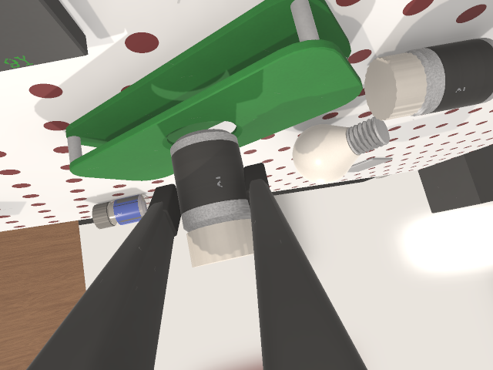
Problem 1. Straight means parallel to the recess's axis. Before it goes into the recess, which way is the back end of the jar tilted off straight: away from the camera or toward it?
The back end is tilted 2° toward the camera.
